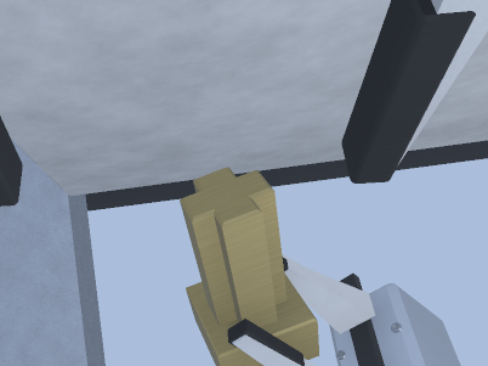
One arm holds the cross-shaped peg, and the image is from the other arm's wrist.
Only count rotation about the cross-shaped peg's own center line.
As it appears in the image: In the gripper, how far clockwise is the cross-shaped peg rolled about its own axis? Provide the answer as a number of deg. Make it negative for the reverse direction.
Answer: -19
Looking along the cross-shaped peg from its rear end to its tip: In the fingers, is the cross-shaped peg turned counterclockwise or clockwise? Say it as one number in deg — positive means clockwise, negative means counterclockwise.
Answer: 19
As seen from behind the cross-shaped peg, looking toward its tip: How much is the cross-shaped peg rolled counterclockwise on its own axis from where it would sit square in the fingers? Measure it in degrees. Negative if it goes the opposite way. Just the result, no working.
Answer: -19
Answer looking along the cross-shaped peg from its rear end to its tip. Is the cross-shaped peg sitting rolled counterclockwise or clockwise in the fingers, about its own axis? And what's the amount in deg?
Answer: Clockwise, 19 degrees
